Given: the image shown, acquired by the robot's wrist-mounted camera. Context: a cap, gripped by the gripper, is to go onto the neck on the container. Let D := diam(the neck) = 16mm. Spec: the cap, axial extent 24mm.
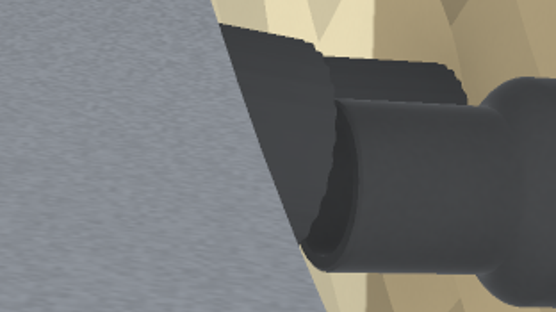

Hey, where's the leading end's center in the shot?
(282, 152)
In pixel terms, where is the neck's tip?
(323, 184)
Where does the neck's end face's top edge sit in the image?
(326, 98)
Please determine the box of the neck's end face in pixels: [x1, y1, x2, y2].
[290, 98, 360, 272]
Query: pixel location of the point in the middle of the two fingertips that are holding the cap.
(117, 93)
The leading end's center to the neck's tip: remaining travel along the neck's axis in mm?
3.3 mm
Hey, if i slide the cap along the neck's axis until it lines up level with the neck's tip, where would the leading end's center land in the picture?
(314, 153)
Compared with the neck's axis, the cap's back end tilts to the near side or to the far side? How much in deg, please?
Near side, 3°
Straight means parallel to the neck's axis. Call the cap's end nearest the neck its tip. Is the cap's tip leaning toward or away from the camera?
It's leaning away from the camera.
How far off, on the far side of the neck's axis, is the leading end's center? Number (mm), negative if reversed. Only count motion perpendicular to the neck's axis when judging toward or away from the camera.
2.2
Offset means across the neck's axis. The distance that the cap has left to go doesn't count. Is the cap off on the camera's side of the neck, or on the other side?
the other side
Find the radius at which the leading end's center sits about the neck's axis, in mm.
3.6 mm
